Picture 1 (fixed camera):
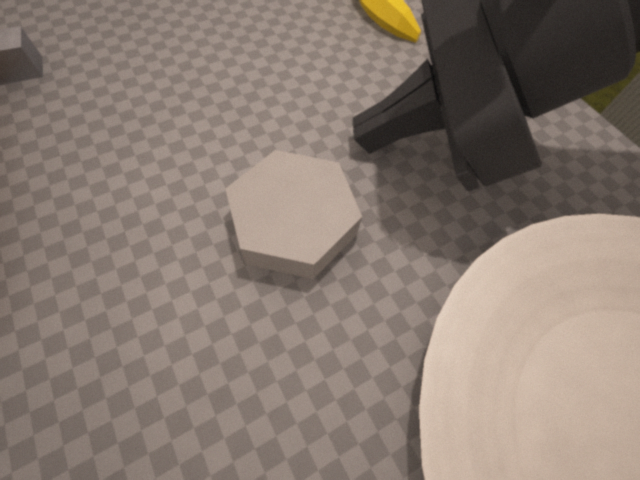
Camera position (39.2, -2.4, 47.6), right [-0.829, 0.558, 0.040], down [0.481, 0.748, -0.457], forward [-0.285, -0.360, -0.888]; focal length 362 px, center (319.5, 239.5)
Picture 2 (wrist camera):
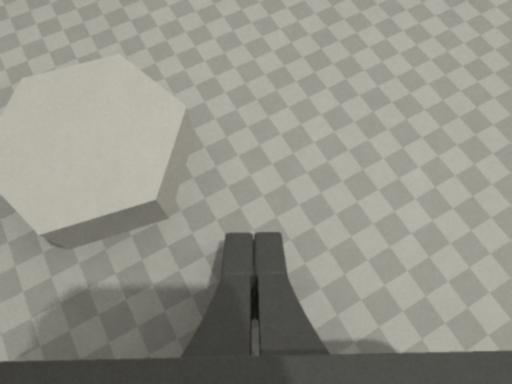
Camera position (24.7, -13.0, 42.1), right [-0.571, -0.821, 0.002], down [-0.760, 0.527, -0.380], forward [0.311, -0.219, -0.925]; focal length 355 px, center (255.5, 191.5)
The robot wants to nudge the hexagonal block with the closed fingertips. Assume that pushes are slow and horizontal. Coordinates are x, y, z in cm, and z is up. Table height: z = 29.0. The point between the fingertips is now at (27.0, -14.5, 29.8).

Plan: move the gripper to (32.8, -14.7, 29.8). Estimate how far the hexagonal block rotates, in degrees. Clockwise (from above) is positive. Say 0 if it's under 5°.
-14

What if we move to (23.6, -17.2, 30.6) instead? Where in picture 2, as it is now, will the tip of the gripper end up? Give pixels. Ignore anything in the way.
(385, 289)
